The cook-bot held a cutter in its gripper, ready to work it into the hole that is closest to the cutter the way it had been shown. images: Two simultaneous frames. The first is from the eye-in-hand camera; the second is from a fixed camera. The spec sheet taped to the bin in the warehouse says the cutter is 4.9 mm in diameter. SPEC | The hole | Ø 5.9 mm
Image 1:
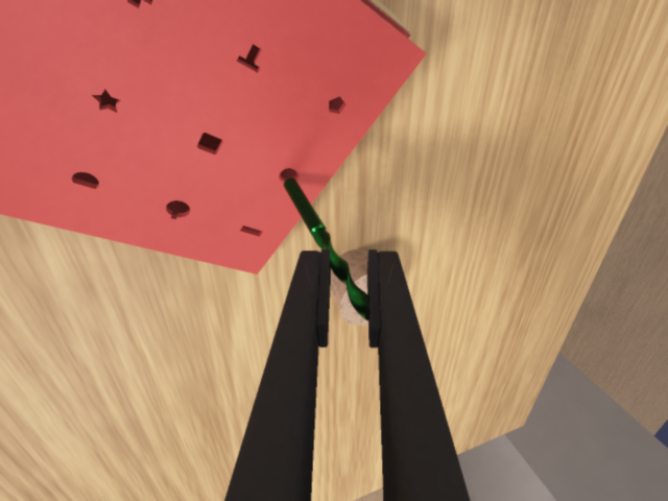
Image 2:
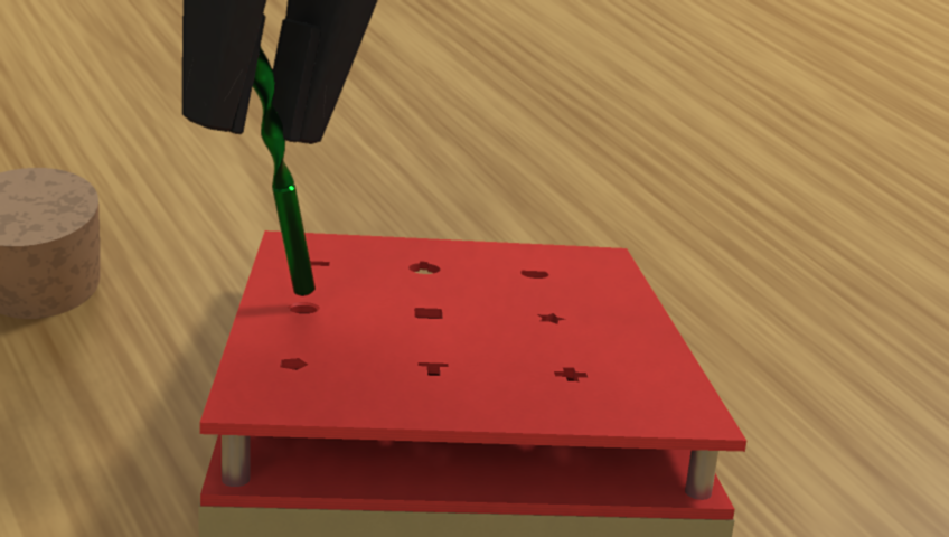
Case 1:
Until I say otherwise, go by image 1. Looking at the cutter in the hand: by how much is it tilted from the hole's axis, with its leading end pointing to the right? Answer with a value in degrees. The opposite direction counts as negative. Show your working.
Leading end at (289, 183)
50 mm back along its center line: (356, 294)
If it were straight, that would be at (311, 309)
The difference has a component of 47.4 px to the right
At about 3.93 px/mm, that's 47.4 / 3.93 = 12.1 mm
Its back end leans asin(12.1 / 50) = 14° that way, so its leading end points to the left
Final answer: -14
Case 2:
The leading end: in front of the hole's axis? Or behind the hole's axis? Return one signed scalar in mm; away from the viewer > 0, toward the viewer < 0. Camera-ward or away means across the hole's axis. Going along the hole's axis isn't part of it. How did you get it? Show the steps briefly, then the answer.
Image 1: leading end at (289, 183), hole at (288, 176)
Image 2: leading end at (304, 291), hole at (303, 307)
Let g be the gap along the axis, d the offset away from image 1's camera, and s the offset to the right in image 1
s ≈ -0.1 mm
In image 1 it looks 2.3 mm out along the axis: 0.62 g + 0.79 d = 2.3
In image 2 it looks 3.5 mm out along the axis: 0.93 g + 0.31 d - 0.2 s = 3.5
Solving: g = 3.8 mm, d = 0.0 mm
Final answer: 0.0
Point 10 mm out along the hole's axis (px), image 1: (292, 195)
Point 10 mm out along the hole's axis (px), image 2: (304, 264)
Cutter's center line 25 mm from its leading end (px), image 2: (283, 187)
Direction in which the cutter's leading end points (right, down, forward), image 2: [0.10, 0.87, 0.48]
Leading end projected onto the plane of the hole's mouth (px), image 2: (304, 308)
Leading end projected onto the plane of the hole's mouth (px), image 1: (288, 176)
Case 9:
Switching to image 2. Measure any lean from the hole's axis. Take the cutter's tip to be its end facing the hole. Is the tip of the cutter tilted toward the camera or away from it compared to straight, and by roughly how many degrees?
Away from the camera, 8°
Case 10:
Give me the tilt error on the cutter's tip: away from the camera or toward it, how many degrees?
Away from the camera, 8°
